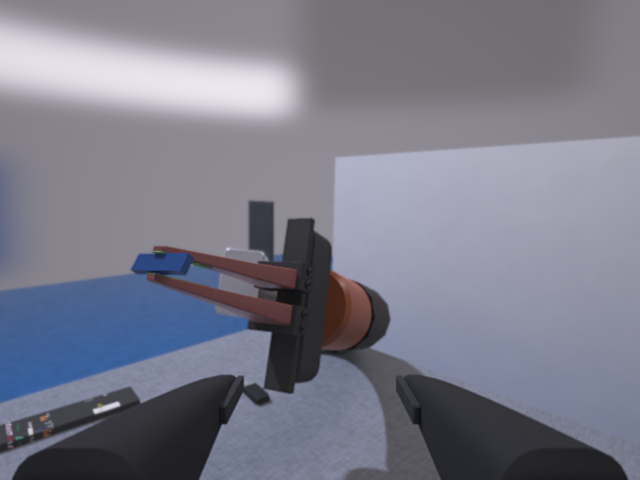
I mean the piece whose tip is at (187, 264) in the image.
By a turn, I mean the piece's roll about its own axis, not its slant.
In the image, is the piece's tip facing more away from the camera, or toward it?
Toward
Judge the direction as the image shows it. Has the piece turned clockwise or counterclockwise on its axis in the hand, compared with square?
Clockwise
